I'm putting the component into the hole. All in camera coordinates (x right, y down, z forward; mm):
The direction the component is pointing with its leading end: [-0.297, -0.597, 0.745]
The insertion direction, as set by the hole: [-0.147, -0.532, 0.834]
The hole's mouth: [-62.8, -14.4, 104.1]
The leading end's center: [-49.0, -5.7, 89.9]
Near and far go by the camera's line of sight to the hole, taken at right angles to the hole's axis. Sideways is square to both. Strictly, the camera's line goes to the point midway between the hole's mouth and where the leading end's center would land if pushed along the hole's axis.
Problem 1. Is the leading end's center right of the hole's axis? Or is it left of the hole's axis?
Right

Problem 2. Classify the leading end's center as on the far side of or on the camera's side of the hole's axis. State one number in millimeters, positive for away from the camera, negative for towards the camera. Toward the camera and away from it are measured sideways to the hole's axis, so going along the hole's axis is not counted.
-8.1

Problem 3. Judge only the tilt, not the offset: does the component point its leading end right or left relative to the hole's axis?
Left
